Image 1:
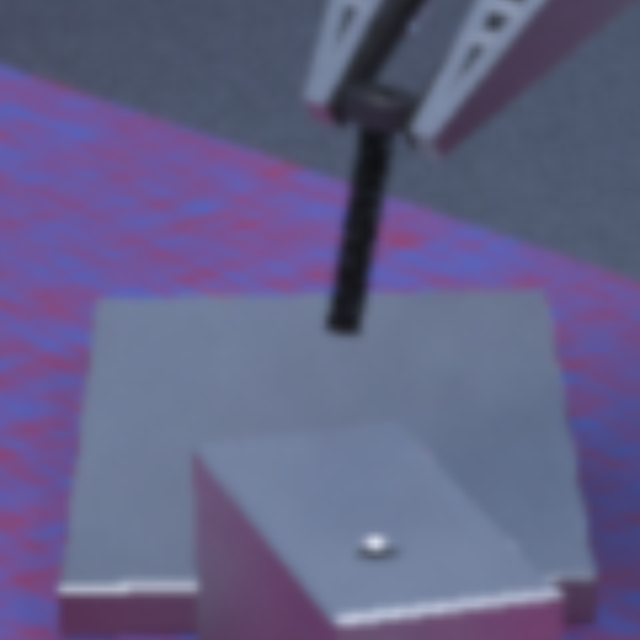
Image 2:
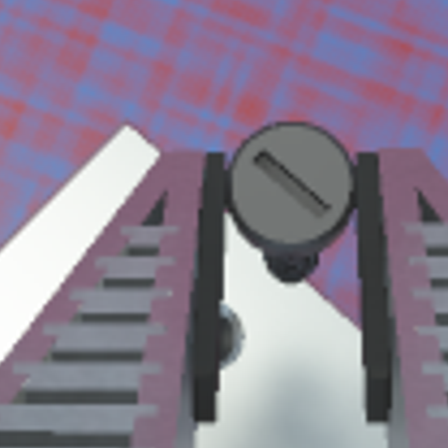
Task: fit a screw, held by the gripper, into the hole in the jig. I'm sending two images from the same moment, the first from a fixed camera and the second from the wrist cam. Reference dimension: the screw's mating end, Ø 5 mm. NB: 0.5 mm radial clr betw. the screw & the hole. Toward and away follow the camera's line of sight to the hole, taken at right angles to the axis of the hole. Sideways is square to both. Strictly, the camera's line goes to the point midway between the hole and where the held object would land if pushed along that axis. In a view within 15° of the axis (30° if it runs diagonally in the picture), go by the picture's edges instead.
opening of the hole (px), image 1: [376, 548]
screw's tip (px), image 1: [342, 331]
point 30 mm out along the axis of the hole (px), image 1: [372, 324]
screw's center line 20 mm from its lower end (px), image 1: [369, 179]
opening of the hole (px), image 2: [207, 335]
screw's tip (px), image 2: [290, 256]
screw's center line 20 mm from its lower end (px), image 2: [290, 214]
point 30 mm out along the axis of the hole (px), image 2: [240, 247]
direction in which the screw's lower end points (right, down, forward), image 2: [0.12, 0.14, 0.98]
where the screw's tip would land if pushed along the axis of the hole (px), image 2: [252, 338]
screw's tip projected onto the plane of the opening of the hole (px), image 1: [346, 541]
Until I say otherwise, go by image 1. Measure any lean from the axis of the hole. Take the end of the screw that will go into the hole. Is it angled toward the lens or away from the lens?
Toward the lens
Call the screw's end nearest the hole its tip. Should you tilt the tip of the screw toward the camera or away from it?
away
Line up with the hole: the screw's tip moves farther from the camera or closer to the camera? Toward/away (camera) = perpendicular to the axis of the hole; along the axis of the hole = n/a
closer
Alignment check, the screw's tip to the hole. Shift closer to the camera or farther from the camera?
closer
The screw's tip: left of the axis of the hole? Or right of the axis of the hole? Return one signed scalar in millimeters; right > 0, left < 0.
-3.8
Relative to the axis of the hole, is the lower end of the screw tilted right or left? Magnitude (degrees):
11° left
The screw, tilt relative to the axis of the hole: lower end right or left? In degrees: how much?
11° left
